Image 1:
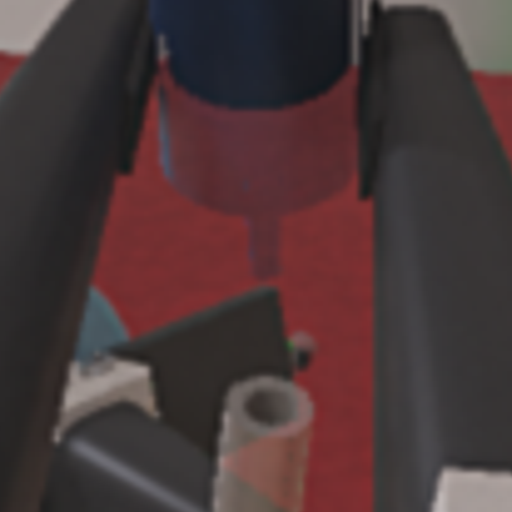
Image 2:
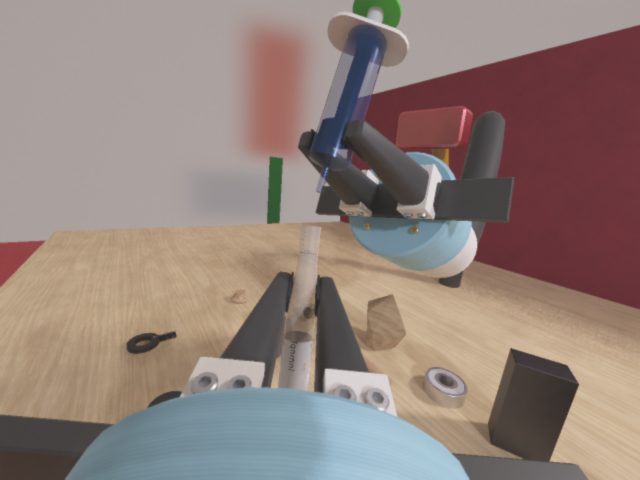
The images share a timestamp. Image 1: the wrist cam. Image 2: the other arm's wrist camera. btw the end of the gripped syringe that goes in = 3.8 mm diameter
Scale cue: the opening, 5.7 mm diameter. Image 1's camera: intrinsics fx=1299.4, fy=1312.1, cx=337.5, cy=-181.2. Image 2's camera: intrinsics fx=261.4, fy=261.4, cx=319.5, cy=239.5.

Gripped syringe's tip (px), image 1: [265, 270]
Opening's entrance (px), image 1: [269, 406]
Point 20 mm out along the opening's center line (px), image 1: [290, 238]
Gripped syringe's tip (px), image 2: [318, 192]
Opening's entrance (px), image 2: [311, 225]
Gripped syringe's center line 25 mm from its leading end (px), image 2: [334, 142]
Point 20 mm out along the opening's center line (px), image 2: [316, 184]
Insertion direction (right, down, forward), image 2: [-0.12, 0.99, 0.01]
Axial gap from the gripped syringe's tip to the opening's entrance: 1.6 cm
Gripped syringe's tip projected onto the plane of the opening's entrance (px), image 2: [314, 226]
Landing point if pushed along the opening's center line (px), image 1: [249, 405]
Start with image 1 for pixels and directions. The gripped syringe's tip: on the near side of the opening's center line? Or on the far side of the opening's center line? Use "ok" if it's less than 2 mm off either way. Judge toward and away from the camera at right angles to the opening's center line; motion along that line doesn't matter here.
ok
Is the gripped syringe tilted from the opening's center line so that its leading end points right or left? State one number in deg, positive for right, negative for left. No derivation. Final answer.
+7
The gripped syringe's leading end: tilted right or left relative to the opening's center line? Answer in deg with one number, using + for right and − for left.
+7
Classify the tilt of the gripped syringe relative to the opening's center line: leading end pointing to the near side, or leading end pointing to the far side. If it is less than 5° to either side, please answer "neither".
Far side
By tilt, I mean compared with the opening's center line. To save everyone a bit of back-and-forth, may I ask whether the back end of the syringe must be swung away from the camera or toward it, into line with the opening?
Away
